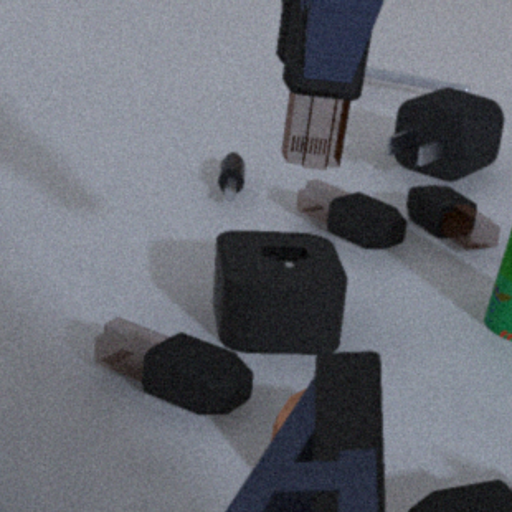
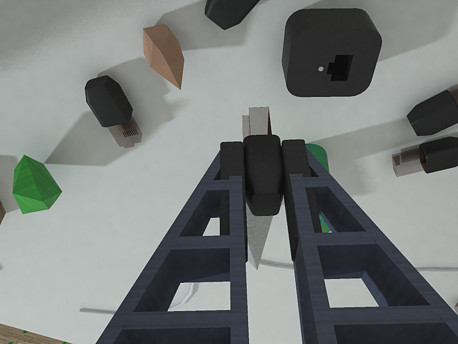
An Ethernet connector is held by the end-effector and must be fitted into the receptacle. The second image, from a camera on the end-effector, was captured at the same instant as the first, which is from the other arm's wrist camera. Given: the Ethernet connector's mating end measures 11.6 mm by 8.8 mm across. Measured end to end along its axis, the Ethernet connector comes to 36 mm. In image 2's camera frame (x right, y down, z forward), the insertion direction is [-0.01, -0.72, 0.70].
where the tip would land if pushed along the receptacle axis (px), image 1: [294, 315]
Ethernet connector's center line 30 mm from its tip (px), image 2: [264, 187]
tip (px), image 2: [258, 120]
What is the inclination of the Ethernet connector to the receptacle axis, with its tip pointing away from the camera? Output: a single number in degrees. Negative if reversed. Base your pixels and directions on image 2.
-3
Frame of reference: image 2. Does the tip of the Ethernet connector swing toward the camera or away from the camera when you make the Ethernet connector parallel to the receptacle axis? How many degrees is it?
away, 3 degrees
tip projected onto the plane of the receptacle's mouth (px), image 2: [252, 64]
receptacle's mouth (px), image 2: [341, 68]
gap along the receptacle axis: 0.0363 m
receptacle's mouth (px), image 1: [284, 252]
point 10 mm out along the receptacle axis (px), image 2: [347, 81]
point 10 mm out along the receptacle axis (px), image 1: [287, 214]
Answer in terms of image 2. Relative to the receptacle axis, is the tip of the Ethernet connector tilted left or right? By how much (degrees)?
right, 1 degree
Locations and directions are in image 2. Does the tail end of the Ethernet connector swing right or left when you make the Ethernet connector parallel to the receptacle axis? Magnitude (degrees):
right, 1 degree
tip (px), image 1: [310, 160]
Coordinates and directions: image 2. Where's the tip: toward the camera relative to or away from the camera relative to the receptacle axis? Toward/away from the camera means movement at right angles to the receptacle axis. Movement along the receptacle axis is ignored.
toward
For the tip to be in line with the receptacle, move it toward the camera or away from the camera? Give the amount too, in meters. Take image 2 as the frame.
away, 0.0143 m
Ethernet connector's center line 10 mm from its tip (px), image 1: [317, 114]
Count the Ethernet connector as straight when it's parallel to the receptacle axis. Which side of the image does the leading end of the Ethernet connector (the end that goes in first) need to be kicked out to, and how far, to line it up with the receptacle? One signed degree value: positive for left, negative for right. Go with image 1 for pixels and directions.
-3°
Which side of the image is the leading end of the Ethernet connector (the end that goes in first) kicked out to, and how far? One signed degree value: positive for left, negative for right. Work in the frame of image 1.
3°
